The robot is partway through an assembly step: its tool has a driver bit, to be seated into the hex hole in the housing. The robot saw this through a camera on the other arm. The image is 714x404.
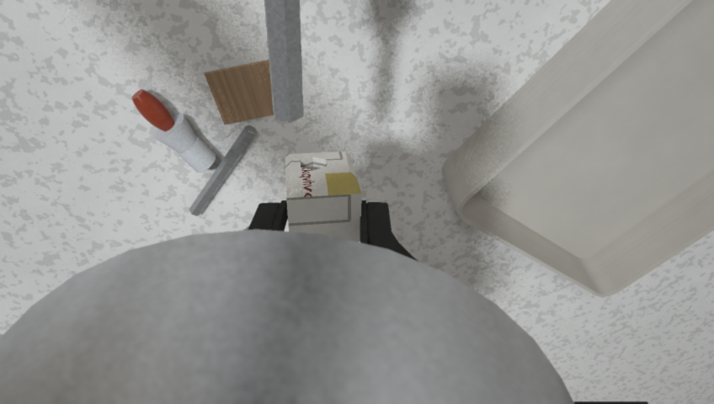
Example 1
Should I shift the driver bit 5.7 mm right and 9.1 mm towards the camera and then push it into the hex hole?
Not yet. That move goes the wrong way. Tilt the driver bit's tail end 13° away from the camera, pivoting on its leading end. Turn it 7° clockwise, as seen from its tail end. Move the driver bit 5.7 mm right and 9.1 mm away from the camera. Then push it straight in.
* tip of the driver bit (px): [288, 114]
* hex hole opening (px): [313, 163]
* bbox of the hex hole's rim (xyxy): [300, 157, 327, 169]
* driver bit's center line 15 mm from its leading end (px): [284, 55]
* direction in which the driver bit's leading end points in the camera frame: [-0.05, 0.73, 0.68]
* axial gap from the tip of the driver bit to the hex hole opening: 17.2 mm
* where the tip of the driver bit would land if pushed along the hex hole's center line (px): [292, 180]
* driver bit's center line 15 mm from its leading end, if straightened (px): [284, 49]
